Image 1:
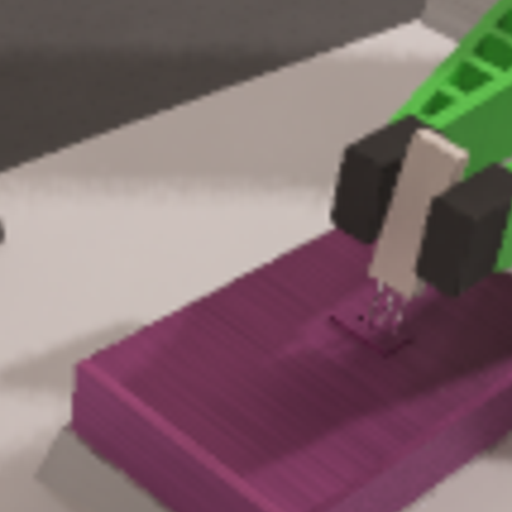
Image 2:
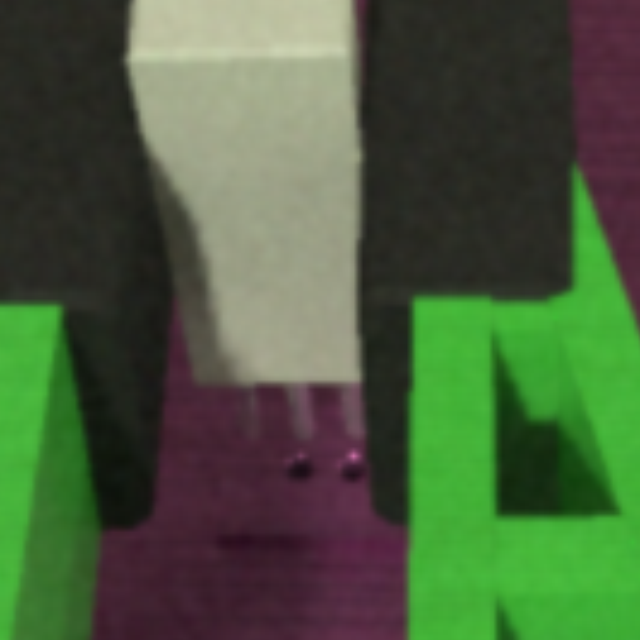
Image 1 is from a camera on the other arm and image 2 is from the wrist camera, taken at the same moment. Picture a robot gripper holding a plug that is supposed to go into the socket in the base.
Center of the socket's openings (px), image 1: (372, 324)
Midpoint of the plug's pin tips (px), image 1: (382, 323)
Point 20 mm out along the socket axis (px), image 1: (394, 227)
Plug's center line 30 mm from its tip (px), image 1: (434, 166)
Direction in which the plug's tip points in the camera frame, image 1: [-0.27, 0.81, 0.52]
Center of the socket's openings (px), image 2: (352, 468)
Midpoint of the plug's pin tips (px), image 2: (304, 429)
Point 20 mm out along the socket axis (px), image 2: (330, 201)
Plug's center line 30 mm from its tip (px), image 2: (249, 77)
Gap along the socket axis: 2.1 mm
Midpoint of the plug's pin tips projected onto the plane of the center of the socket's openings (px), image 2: (306, 455)
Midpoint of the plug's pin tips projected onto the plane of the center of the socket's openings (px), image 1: (379, 333)
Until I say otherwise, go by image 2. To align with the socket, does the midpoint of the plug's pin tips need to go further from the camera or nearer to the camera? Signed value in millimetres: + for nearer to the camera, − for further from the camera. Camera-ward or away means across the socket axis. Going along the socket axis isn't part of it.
+1.0
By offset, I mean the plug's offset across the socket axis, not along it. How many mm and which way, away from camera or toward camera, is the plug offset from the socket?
1.0 mm away from the camera.
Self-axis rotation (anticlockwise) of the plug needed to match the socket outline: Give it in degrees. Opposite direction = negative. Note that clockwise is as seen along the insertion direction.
-2.4
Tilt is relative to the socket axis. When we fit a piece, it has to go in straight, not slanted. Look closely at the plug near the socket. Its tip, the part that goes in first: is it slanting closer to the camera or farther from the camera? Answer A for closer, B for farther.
B
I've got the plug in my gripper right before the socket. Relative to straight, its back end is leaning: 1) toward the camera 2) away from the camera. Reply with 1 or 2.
1
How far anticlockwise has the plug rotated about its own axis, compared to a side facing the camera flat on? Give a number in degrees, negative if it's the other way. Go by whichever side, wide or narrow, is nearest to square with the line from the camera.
-10.0
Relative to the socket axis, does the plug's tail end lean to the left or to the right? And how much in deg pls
Left, 1.4 degrees
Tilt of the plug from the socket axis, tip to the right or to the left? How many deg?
Right, 1.4 degrees
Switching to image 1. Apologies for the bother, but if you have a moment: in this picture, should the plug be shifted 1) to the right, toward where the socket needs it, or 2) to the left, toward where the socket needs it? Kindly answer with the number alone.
2
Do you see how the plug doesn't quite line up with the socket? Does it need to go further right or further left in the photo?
It needs to go further left.
